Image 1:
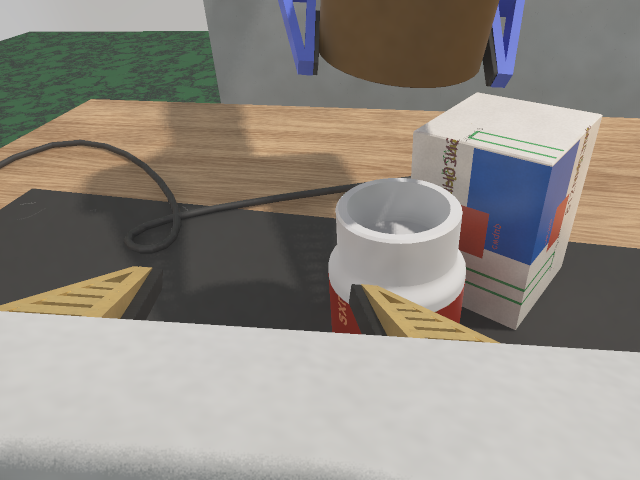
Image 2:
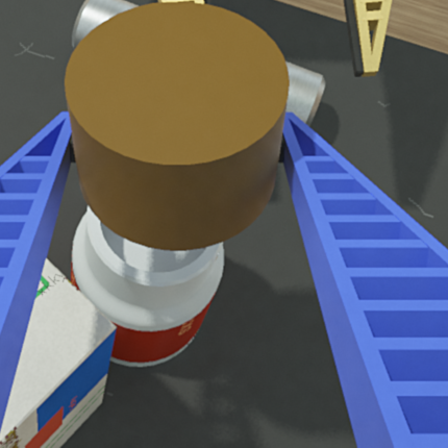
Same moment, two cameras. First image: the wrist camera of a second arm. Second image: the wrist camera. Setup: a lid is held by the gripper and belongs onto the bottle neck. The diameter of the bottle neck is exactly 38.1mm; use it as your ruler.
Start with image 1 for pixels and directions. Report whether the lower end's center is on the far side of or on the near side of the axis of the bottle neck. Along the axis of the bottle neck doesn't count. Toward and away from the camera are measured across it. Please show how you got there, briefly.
Image 1: lower end at (398, 53), bottle neck at (397, 205)
Image 2: lower end at (177, 165), bottle neck at (157, 217)
Let g be the gap along the axis, d the offset away from image 1's camera, and s the offset to the right in image 1
s ≈ -1.3 mm
In image 1 it looks 40.8 mm out along the axis: 0.86 g + 0.51 d = 40.8
In image 2 it looks 12.2 mm out along the axis: 0.46 g - 0.89 d - 0.03 s = 12.2
Solving: g = 42.5 mm, d = 8.3 mm
=> Far side
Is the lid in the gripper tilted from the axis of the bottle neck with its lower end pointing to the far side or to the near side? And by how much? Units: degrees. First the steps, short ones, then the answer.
Lower end at (398, 53)
10 mm back along its center line: (404, 15)
If it were straight, that would be at (399, 13)
The difference has a component of 0.7 px to the near side
At about 0.77 px/mm, that's 0.7 / 0.77 = 0.9 mm
Its top leans asin(0.9 / 10) = 5° that way, so its lower end points to the far side
=> Far side, 5°
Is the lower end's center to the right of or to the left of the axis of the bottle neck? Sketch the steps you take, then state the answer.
Lower end at (398, 53), bottle neck at (397, 205)
Gap along the axis ≈ 42.6 mm
Pushed straight on, it lands at (394, 192)
Its miss has a component of 4.2 px left
Scale that way ≈ 3.25 px/mm
Offset = 4.2 / 3.25 = 1.3 mm
=> Left
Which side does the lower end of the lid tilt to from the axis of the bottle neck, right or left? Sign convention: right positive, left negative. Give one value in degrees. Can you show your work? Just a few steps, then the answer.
Lower end at (398, 53)
10 mm back along its center line: (404, 15)
If it were straight, that would be at (399, 13)
The difference has a component of 5.7 px right
At about 3.94 px/mm, that's 5.7 / 3.94 = 1.4 mm
Its top leans asin(1.4 / 10) = 8° that way, so its lower end points left
=> -8
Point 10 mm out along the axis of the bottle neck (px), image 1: (398, 176)
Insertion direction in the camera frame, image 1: [0.06, 0.82, 0.56]
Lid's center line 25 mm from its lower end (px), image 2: (177, 88)
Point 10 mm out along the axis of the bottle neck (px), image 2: (161, 200)
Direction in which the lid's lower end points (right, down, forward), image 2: [0.00, 0.69, 0.72]
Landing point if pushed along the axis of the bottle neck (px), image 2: (156, 246)
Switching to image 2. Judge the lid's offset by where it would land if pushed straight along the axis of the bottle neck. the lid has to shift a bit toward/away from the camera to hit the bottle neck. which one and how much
away, 8.2 mm
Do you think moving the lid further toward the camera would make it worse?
Yes
